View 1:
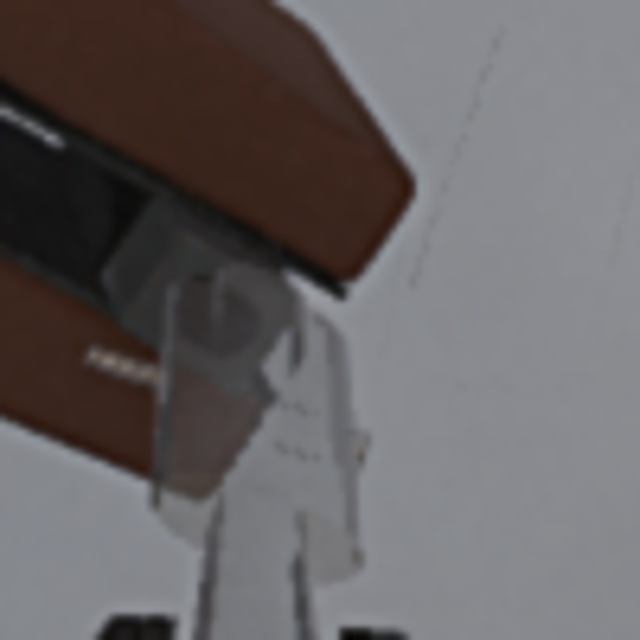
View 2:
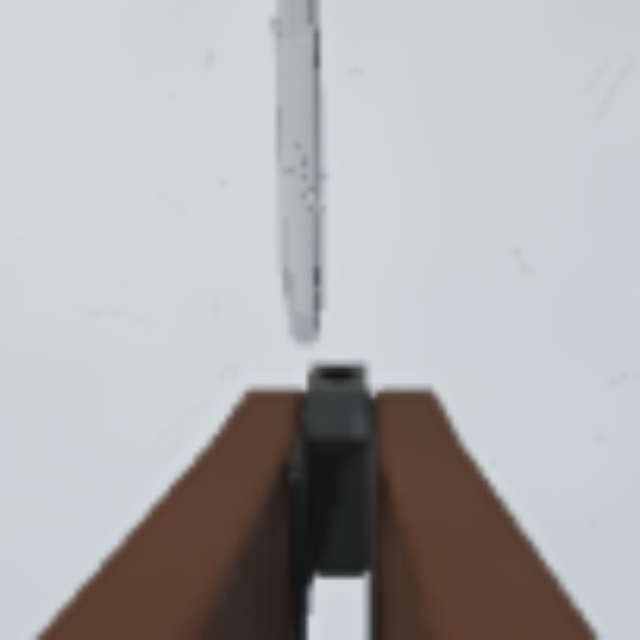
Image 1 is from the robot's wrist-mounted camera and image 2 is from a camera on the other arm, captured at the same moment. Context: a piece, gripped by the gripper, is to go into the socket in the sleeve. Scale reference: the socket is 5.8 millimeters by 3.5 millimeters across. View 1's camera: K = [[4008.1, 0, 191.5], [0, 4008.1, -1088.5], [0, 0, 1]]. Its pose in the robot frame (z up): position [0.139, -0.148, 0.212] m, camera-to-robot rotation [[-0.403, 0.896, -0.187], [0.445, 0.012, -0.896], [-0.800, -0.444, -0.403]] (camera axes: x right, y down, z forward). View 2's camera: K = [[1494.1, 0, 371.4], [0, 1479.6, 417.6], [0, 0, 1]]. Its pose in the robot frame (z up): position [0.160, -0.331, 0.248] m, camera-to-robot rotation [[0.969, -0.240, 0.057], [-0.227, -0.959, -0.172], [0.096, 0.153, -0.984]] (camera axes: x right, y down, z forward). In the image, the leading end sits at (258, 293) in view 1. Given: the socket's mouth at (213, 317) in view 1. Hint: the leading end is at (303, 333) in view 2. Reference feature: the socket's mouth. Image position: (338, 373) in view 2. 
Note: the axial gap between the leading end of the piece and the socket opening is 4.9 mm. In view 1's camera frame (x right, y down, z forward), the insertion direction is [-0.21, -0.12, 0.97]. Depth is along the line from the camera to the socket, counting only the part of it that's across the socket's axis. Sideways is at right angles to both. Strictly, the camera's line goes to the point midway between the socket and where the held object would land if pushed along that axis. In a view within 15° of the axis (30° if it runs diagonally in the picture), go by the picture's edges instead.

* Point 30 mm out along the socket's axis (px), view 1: (339, 593)
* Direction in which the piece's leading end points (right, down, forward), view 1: [0.02, 0.02, 1.00]
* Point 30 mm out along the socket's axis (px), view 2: (336, 104)
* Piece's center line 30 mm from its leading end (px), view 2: (297, 77)
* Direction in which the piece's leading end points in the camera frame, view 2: [-0.01, 0.83, 0.56]
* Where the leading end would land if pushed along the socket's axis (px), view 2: (303, 375)
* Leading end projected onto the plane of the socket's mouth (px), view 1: (239, 254)
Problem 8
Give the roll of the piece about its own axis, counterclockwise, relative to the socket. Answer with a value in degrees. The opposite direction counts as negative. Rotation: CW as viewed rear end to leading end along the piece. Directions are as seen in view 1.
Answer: +15
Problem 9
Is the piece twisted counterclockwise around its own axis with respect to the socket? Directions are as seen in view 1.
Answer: Yes
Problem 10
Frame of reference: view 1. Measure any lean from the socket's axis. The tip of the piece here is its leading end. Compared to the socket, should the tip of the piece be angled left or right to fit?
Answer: Left.
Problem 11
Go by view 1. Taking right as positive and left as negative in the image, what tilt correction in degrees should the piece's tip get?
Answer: -8°
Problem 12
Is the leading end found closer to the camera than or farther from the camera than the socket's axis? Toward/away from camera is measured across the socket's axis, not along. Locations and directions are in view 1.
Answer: Closer
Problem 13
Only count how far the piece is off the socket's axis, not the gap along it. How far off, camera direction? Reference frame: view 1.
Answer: 2.7 mm too close to the camera.
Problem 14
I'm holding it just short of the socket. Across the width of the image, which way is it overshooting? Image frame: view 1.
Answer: To the right.
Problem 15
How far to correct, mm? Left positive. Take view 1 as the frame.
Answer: 2.9 mm
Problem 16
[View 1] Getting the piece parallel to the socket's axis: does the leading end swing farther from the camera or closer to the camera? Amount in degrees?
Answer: Closer, 13°
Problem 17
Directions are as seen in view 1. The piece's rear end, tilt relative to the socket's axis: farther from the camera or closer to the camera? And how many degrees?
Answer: Closer, 13°
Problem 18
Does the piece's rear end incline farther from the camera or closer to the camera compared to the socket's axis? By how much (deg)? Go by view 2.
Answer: Closer, 16°
